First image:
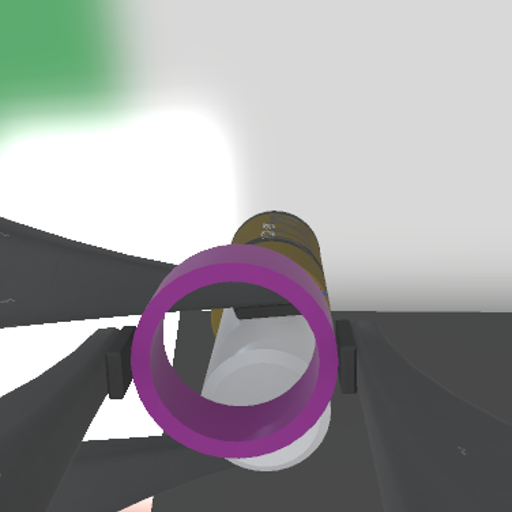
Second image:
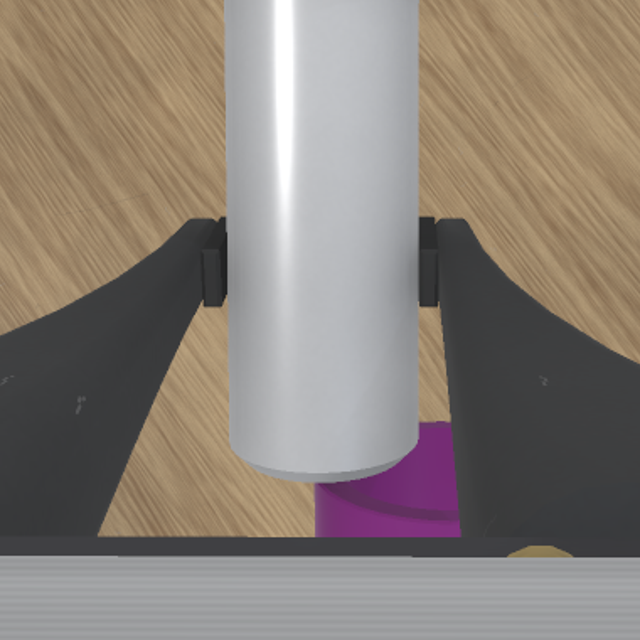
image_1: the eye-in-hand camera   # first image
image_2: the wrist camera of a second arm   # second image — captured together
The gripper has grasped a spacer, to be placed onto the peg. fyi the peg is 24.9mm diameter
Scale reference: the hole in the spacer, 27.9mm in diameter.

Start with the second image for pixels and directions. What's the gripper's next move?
Move the spacer 16 mm to the left and 4 mm away from the viewer. Then guide it straight on.

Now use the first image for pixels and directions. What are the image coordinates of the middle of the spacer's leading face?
x=239, y=335

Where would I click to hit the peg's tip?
x=264, y=415

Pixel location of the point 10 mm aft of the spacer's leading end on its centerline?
x=236, y=353

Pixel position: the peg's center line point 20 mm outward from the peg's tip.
x=261, y=466

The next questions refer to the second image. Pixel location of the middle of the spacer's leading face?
x=446, y=464

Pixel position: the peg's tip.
x=324, y=451

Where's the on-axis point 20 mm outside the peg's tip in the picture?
x=325, y=597

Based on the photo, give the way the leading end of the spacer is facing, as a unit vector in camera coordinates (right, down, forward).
[0.00, -1.00, -0.07]

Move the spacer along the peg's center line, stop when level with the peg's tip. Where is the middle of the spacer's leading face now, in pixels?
x=446, y=463

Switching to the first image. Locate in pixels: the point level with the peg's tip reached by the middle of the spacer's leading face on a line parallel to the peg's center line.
x=239, y=334

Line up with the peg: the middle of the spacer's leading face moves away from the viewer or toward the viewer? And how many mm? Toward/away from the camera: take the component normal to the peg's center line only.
Away, 15 mm

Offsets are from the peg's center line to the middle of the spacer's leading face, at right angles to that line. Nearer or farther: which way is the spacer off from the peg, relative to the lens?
Nearer
